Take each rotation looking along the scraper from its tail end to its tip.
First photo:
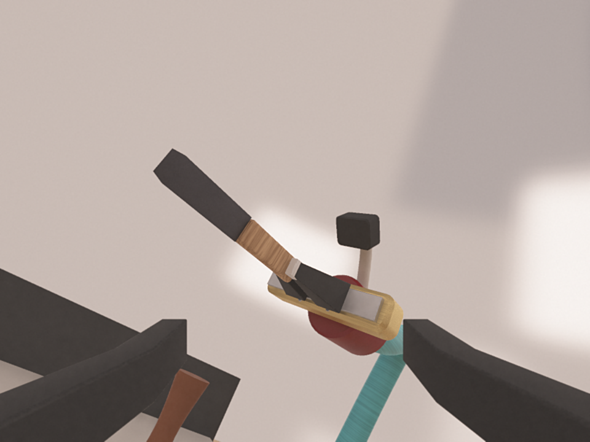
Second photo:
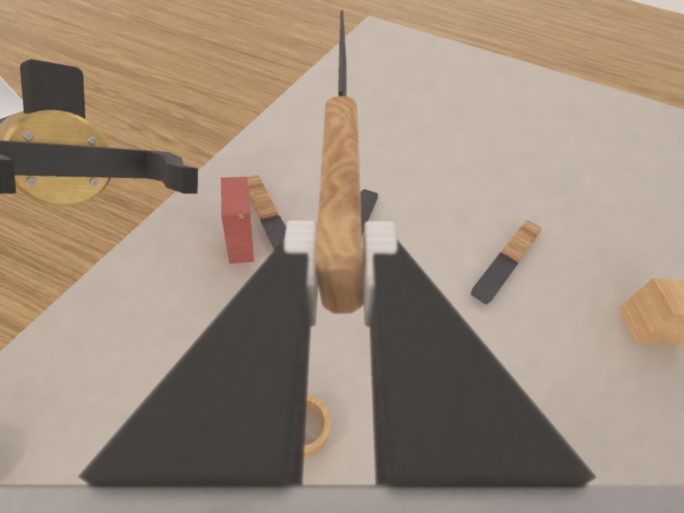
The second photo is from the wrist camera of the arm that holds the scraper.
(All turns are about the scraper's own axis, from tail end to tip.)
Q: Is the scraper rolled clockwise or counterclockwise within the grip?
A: counterclockwise
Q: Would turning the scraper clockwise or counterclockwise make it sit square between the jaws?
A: clockwise
